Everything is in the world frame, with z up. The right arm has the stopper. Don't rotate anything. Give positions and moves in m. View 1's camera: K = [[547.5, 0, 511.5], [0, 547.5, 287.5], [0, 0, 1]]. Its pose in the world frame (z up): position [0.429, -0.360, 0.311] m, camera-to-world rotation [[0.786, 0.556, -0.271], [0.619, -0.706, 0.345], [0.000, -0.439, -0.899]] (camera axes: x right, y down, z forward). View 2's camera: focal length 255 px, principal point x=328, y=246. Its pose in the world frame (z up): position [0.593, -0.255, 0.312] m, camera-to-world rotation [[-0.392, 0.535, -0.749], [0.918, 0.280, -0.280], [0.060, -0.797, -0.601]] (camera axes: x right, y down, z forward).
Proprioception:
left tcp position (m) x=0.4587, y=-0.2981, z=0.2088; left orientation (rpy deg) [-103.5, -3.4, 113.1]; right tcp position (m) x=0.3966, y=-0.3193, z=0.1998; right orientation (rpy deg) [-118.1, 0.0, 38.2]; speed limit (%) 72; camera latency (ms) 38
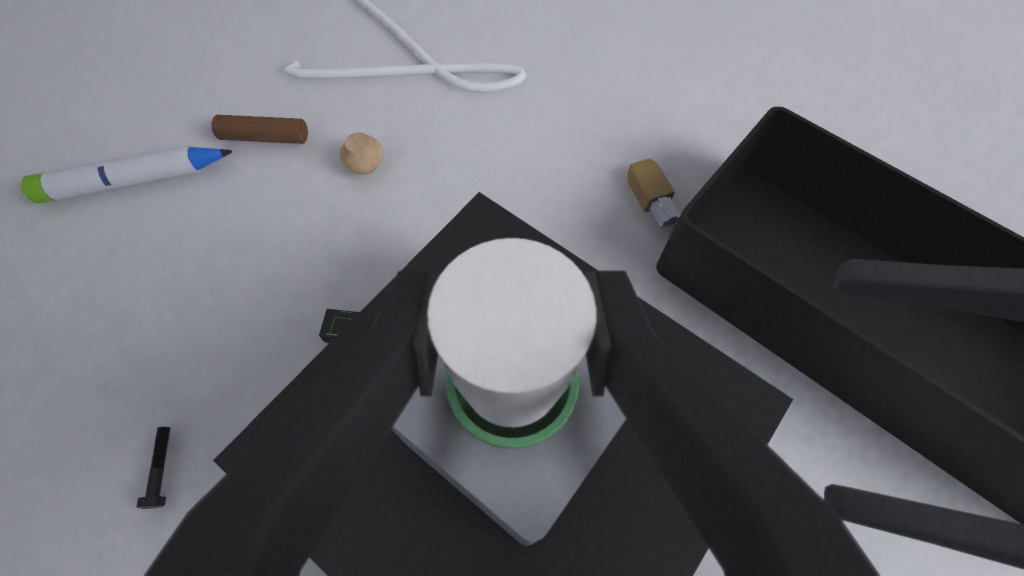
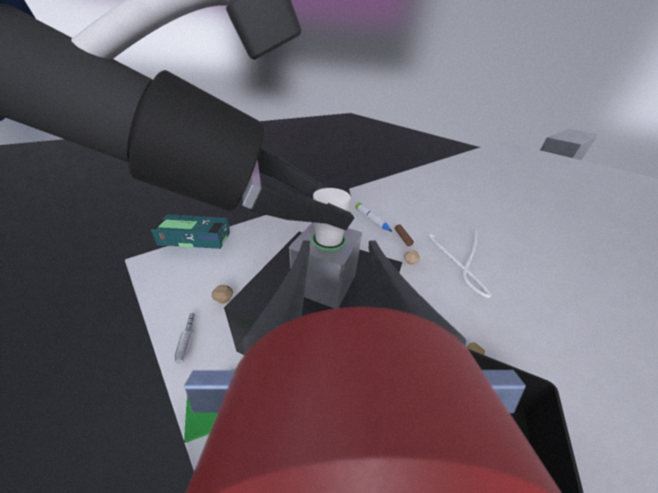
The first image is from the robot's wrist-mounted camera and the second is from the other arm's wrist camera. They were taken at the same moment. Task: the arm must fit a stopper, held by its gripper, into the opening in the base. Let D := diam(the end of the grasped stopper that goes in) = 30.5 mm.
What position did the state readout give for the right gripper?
x=0.3966, y=-0.3193, z=0.1998
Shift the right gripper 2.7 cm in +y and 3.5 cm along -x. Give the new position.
x=0.3616, y=-0.2923, z=0.1998
